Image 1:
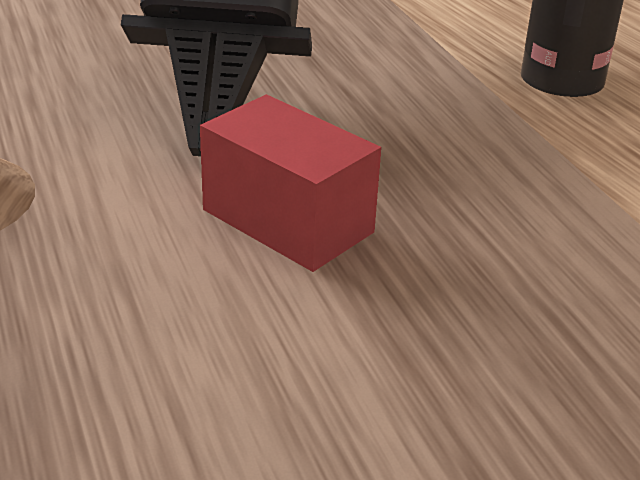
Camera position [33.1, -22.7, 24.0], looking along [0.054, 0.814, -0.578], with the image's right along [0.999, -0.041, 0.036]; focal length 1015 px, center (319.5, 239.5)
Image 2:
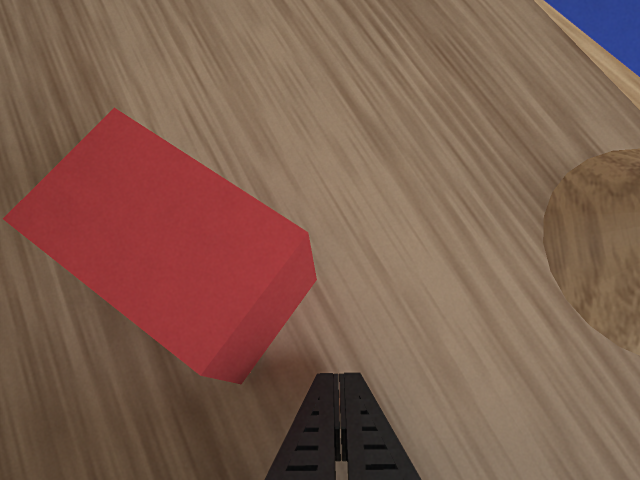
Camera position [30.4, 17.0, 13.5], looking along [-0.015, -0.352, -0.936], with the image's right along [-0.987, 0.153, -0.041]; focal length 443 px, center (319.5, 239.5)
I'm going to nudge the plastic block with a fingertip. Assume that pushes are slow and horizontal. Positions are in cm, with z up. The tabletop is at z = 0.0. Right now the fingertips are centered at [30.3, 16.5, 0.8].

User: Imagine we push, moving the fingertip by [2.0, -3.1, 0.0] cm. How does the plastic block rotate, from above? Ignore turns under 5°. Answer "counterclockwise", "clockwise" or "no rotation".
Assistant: counterclockwise

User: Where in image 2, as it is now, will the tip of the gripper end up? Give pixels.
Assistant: [254, 289]
